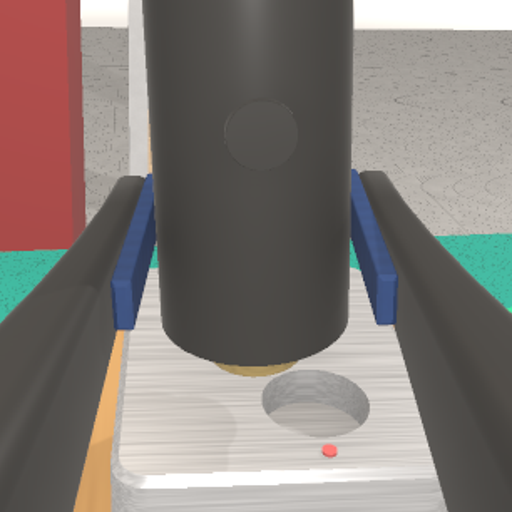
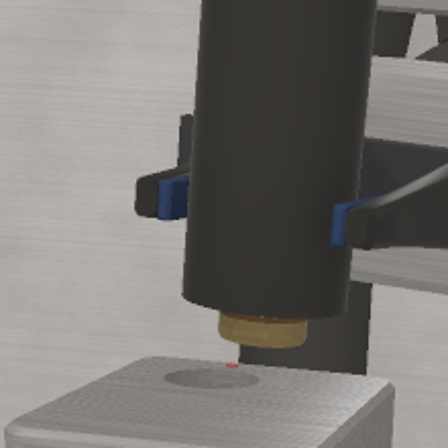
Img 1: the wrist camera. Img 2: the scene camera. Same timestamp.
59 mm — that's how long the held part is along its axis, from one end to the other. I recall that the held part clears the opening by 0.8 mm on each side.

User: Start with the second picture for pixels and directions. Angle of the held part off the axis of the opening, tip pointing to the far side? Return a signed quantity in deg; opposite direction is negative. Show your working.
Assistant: If it were straight, the held part would be seen about 80° from end-on
It's seen about 79° from end-on
Its back end leans 80 - 79 = 1° to the near side, so its tip points to the far side
=> 1
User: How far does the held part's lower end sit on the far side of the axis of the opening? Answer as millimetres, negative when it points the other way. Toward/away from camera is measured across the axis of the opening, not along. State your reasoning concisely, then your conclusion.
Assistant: The second picture: tip at [261, 338], opening at [211, 378]
The first picture: tip at [255, 348], opening at [315, 401]
Let g be the gap along the axis, d the offset away from the second picture's camera, and s the offset to the right in the second picture
s ≈ 7.7 mm
In the second picture it looks 6.5 mm out along the axis: 0.98 g + 0.21 d = 6.5
In the first picture it looks 6.0 mm out along the axis: 0.81 g - 0.51 d - 0.29 s = 6.0
Solving: g = 7.5 mm, d = -4.2 mm
=> -4.2
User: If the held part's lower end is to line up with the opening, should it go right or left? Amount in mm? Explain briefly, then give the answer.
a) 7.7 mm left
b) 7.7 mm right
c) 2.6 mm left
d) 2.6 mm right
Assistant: Tip at [261, 338], opening at [211, 378]
Gap along the axis ≈ 7.5 mm
Pushed straight in, it lands at [260, 385]
Its miss has a component of 48.6 px right
Scale that way ≈ 6.34 px/mm
Offset = 48.6 / 6.34 = 7.7 mm
=> a
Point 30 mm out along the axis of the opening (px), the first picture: [329, 203]
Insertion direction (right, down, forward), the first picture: [-0.03, 0.96, 0.29]
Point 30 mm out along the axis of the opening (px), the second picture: [215, 187]
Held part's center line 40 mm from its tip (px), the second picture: [283, 73]
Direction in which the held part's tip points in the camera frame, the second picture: [-0.10, 0.95, 0.29]
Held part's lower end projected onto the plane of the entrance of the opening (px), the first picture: [253, 395]
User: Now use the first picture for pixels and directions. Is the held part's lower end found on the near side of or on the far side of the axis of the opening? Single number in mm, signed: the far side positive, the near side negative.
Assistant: 0.2
